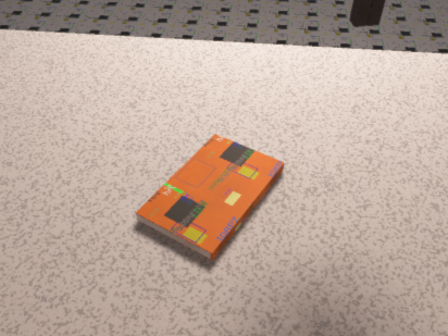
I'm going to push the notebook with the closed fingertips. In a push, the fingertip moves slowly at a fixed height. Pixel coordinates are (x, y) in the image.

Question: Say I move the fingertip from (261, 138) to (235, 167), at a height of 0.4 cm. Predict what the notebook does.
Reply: It slides along with almost no turn.
